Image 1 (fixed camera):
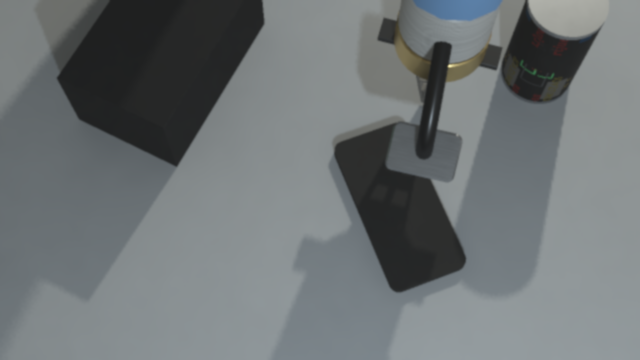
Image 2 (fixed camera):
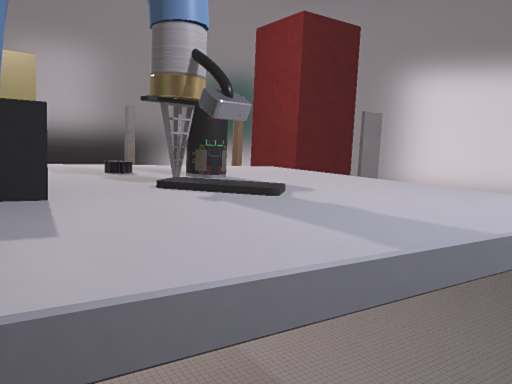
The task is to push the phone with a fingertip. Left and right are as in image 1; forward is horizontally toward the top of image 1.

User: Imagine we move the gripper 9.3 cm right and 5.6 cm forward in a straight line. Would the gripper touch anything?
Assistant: Yes
